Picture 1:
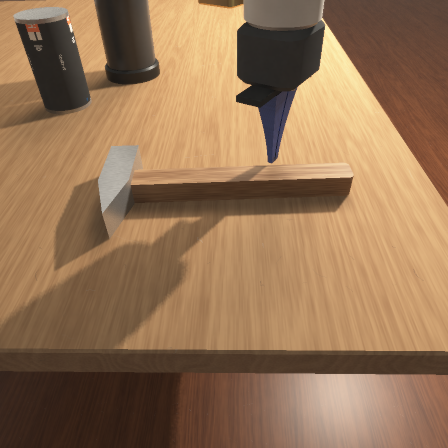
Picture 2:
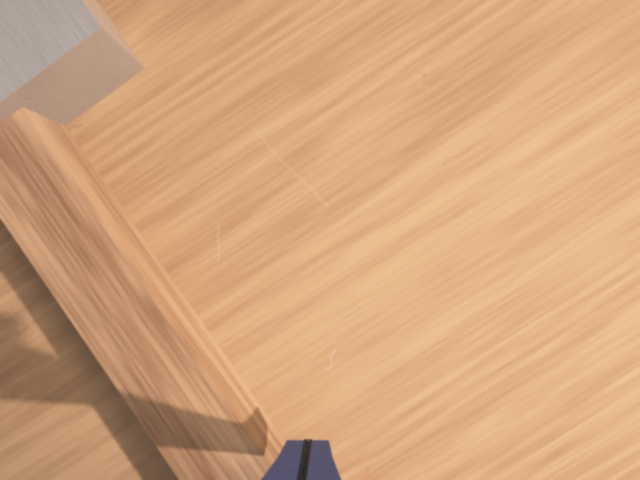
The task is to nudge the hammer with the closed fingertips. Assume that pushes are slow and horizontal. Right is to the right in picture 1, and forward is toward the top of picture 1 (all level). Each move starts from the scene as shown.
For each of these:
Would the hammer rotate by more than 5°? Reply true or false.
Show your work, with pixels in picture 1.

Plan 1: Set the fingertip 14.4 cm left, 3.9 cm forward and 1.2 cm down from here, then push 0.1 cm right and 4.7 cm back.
Center of mass: (133, 181)
Path: (143, 154) to (137, 177)
Looking along the push, its line passes 0.1 cm left of the center of mass.
That leaves almost no lever to turn it.
Answer: false

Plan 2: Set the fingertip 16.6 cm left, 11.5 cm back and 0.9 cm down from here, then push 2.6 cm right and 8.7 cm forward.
Center of mass: (133, 181)
Path: (88, 246) to (137, 186)
Looking along the push, its line passes 0.4 cm right of the center of mass.
The fingertip meets that side 55° from head-on, so it slides along it, and the force ends up right of the center of mass.
That turns it counterclockwise.
Answer: true

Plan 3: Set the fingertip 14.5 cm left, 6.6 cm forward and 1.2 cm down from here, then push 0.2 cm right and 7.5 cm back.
Center of mass: (133, 181)
Path: (146, 143) to (137, 178)
The line of the push goes through the center of mass.
That leaves almost no lever to turn it.
Answer: false
